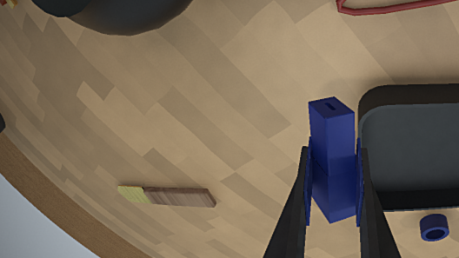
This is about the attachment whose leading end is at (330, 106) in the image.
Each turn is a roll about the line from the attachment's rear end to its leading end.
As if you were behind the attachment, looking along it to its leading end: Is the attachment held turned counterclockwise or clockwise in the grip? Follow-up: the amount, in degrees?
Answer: 25 degrees clockwise
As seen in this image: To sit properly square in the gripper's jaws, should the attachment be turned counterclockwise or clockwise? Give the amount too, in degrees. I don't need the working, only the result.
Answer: 25 degrees clockwise
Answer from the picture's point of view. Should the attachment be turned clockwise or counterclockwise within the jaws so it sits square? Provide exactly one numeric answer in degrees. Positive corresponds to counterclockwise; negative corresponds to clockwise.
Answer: -25
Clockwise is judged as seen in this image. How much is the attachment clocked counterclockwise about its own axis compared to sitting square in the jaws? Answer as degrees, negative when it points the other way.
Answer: 25
